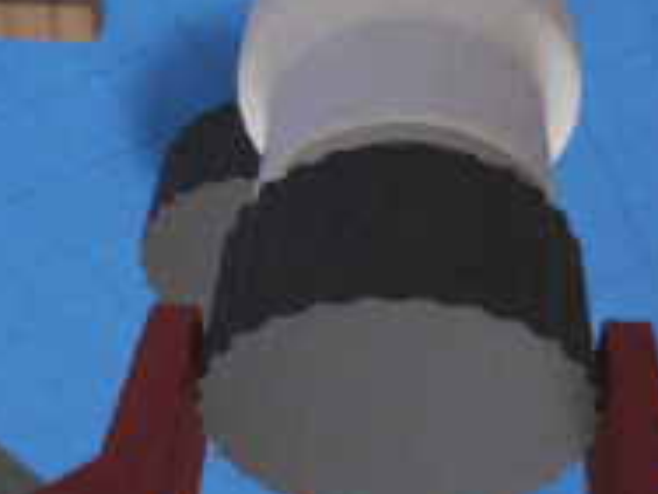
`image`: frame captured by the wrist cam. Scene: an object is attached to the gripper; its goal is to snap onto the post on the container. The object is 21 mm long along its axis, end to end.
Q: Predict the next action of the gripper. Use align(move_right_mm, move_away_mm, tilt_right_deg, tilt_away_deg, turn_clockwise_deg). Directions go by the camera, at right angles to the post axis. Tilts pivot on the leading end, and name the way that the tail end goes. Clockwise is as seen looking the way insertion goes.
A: align(0.1, 0.0, 0, 0, 0)
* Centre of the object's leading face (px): [402, 279]
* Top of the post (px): [404, 235]
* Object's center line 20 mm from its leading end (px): [397, 421]
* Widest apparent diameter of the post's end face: 294 px
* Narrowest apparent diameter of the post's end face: 204 px
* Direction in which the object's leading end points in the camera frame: [0.06, -0.71, 0.70]
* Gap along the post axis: 7.2 mm
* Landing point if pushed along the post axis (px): [403, 235]
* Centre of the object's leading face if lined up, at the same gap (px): [402, 279]
